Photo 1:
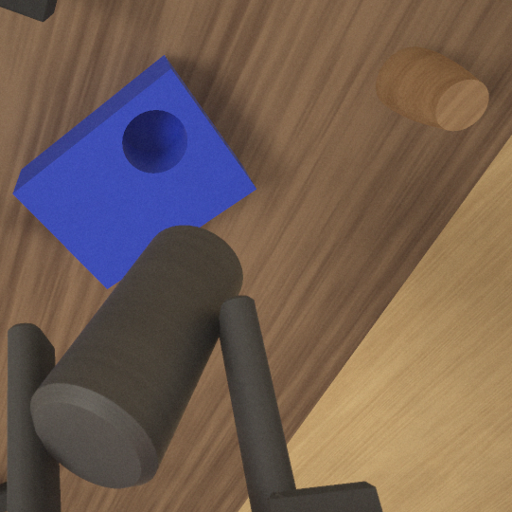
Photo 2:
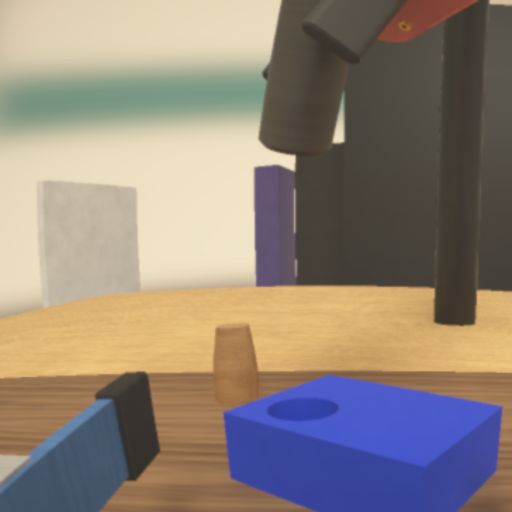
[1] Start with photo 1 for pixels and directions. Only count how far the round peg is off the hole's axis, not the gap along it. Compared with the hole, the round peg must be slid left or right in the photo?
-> Left
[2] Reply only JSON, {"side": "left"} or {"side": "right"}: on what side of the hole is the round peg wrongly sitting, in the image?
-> {"side": "right"}
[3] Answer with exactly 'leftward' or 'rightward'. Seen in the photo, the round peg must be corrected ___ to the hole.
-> leftward
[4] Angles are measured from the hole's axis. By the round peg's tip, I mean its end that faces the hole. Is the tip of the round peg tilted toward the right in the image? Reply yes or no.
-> yes
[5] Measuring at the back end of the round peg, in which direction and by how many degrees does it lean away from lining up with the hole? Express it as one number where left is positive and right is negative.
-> +27.3°
